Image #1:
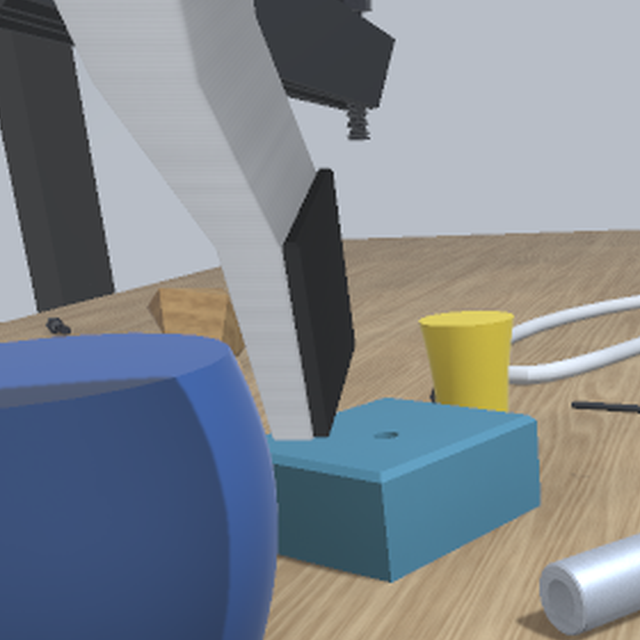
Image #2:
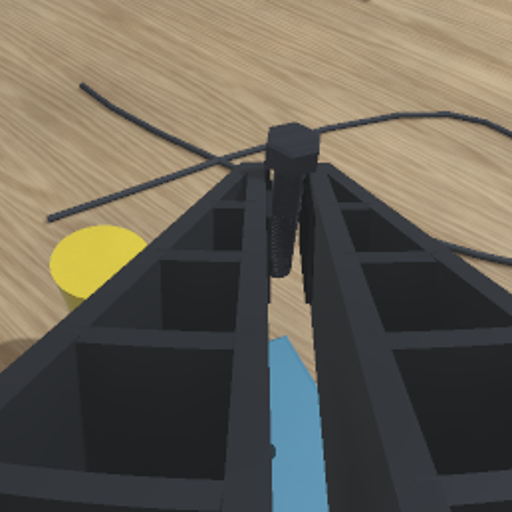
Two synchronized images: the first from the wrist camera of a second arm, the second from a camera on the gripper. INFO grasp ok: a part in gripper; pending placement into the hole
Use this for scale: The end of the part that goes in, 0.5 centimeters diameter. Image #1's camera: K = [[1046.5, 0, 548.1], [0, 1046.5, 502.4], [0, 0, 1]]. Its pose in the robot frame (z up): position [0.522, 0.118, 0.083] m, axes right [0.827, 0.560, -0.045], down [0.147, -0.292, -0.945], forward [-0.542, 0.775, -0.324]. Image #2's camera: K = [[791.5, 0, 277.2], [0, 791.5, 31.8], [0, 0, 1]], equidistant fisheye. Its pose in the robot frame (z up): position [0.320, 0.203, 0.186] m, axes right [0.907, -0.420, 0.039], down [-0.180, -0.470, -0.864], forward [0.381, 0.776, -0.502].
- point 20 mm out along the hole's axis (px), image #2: (265, 405)
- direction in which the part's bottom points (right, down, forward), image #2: [-0.09, 0.87, 0.49]
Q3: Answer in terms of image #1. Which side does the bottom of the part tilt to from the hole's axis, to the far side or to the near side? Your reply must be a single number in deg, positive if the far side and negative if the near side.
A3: 3
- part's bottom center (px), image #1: (358, 139)
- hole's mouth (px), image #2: (263, 451)
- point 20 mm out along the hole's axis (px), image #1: (377, 347)
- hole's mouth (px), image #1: (386, 435)
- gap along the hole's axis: 63.0 mm
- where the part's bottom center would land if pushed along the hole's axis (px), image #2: (265, 451)
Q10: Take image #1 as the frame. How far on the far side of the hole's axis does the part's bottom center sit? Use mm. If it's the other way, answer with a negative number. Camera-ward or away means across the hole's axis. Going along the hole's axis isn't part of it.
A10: -0.5
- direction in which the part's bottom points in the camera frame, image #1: [0.01, 0.93, 0.36]
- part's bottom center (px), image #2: (276, 268)
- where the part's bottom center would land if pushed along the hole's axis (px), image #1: (387, 435)
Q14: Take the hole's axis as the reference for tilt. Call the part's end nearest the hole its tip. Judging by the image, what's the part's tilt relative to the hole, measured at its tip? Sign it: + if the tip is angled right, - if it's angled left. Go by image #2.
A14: -3°
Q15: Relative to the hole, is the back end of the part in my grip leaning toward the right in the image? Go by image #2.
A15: Yes
